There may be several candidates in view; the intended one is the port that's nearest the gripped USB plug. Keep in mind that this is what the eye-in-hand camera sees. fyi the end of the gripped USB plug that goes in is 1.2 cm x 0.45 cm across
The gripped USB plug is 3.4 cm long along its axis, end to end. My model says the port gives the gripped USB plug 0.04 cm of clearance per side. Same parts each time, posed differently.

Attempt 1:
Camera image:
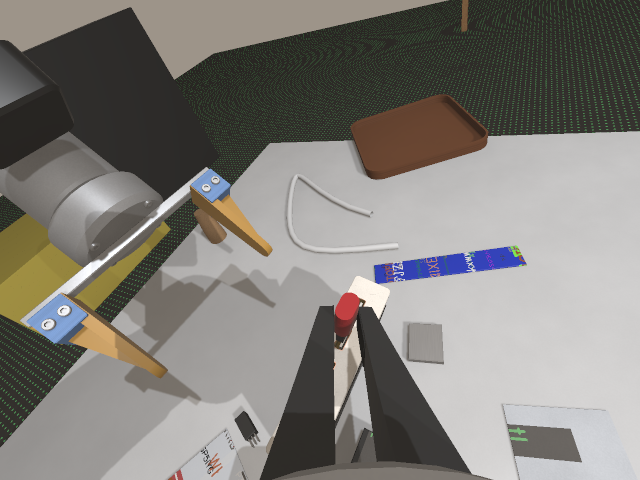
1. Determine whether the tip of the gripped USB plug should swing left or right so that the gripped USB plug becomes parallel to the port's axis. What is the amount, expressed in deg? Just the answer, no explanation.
0°
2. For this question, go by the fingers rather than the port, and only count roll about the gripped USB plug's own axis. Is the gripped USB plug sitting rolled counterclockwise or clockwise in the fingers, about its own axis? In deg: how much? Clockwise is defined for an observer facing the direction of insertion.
26° clockwise
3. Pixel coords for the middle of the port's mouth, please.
x=342, y=338
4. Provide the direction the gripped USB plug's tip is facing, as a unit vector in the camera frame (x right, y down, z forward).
[0.00, 0.57, 0.82]

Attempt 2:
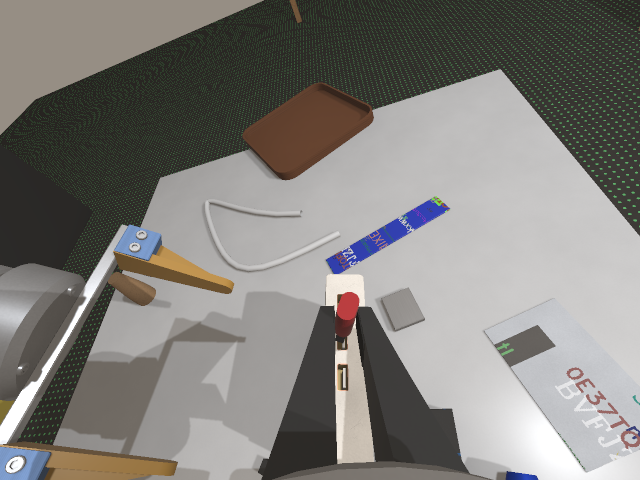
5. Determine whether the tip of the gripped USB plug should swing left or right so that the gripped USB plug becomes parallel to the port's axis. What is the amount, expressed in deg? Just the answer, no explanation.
2° right
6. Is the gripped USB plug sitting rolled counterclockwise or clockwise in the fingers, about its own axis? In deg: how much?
19° clockwise
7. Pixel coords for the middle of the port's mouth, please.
x=342, y=338
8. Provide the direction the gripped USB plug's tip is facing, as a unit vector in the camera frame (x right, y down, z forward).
[-0.03, 0.58, 0.82]

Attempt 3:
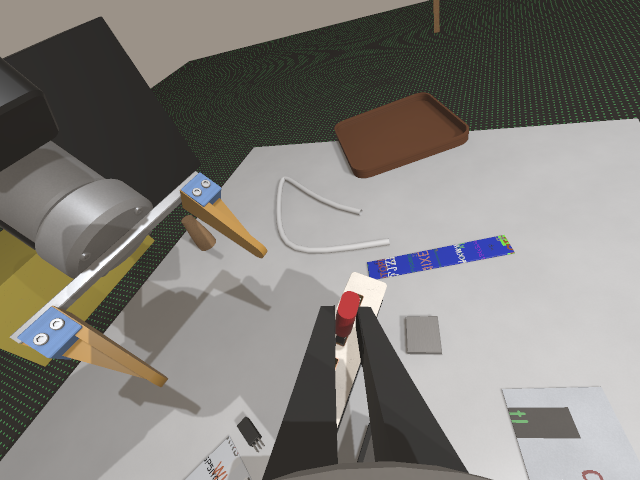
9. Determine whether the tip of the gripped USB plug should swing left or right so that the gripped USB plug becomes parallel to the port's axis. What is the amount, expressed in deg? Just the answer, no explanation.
2° right
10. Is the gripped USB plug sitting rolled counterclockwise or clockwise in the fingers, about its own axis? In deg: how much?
17° clockwise
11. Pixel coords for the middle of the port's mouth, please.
x=343, y=334
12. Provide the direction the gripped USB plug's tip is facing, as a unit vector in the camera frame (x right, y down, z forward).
[-0.05, 0.60, 0.80]

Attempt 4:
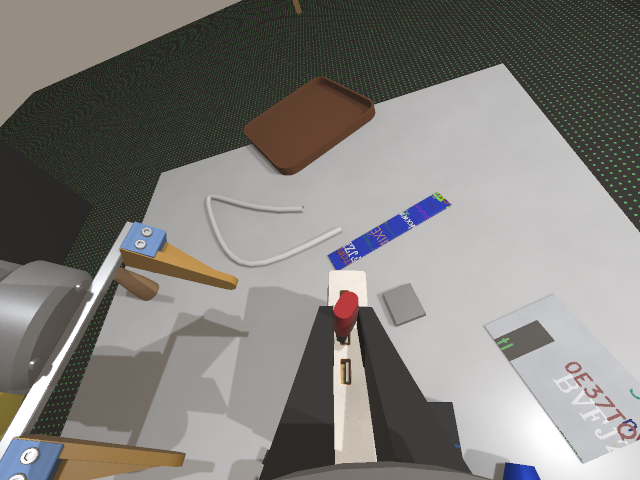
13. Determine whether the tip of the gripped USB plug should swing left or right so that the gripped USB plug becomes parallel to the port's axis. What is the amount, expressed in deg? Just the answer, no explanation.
2° left
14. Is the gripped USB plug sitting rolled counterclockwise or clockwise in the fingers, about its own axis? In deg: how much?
29° clockwise
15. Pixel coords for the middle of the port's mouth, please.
x=345, y=333
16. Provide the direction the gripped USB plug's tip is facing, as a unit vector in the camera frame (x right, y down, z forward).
[0.04, 0.60, 0.80]

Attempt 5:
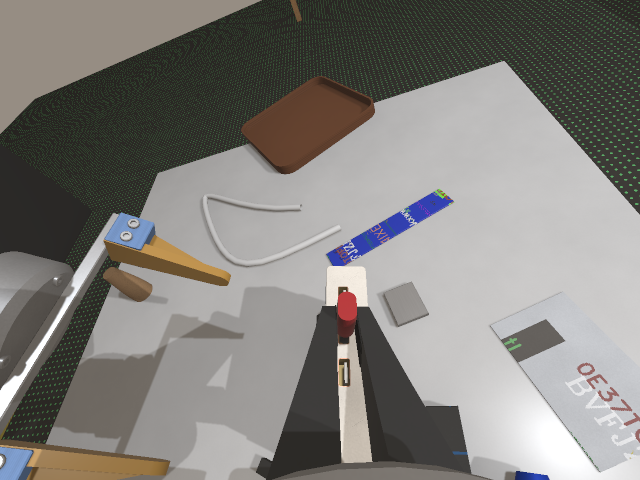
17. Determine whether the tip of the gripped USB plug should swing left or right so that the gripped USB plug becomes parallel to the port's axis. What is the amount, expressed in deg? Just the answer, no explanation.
0°
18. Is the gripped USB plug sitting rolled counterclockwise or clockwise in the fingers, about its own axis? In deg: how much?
0°
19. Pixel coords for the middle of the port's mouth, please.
x=343, y=331
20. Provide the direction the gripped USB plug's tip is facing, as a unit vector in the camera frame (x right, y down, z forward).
[0.00, 0.58, 0.82]

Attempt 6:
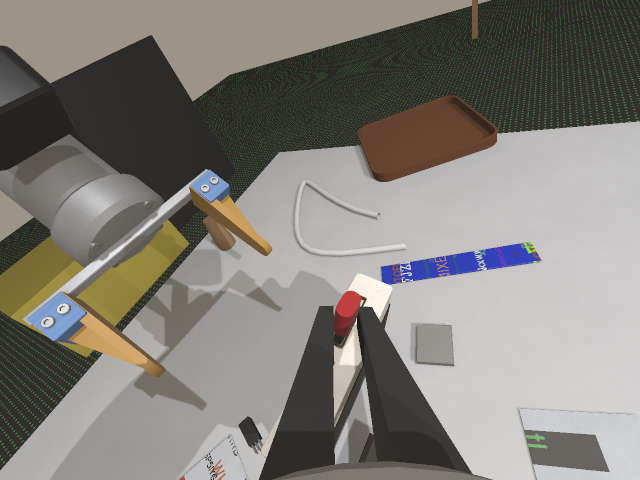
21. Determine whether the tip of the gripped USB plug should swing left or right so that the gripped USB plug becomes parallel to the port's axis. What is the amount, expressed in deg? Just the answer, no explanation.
6° right
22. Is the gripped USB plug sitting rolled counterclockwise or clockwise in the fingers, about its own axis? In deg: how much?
29° clockwise
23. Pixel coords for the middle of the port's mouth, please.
x=342, y=336
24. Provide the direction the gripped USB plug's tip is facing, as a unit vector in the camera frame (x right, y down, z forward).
[-0.04, 0.62, 0.78]

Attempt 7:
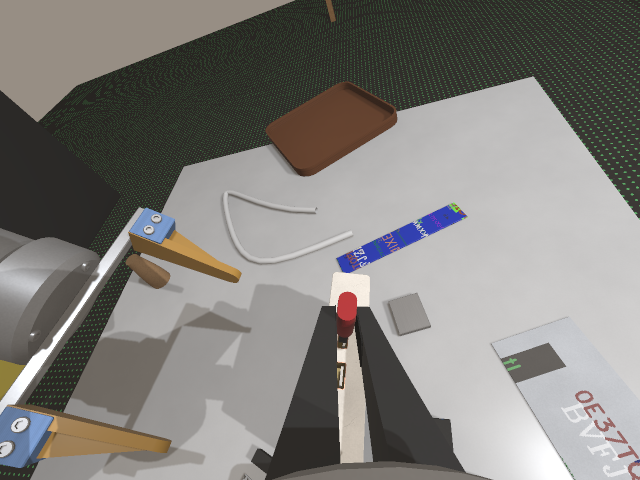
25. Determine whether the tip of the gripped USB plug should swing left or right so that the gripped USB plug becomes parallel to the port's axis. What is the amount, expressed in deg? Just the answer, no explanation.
0°
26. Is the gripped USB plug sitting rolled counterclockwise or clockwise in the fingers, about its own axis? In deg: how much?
5° clockwise
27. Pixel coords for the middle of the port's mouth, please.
x=343, y=336
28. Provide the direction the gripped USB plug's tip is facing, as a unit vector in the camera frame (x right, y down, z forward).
[0.00, 0.58, 0.82]

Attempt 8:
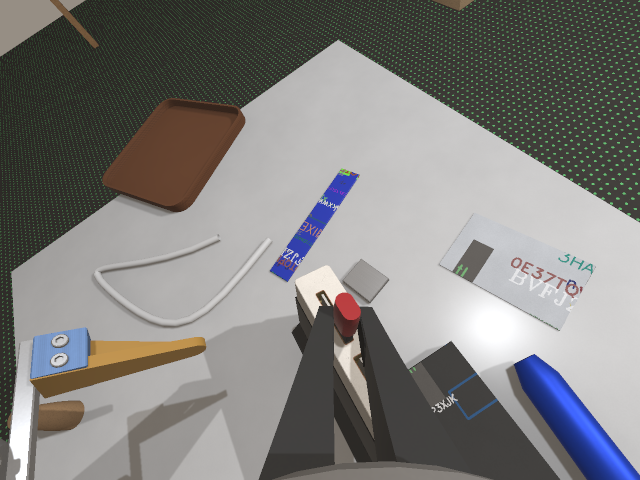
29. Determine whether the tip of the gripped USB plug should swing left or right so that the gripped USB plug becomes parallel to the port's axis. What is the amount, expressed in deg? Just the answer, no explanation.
1° right
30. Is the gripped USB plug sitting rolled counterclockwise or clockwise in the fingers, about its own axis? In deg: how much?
30° counterclockwise
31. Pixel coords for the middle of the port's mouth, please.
x=343, y=331
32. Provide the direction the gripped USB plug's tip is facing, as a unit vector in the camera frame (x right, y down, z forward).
[-0.01, 0.57, 0.82]
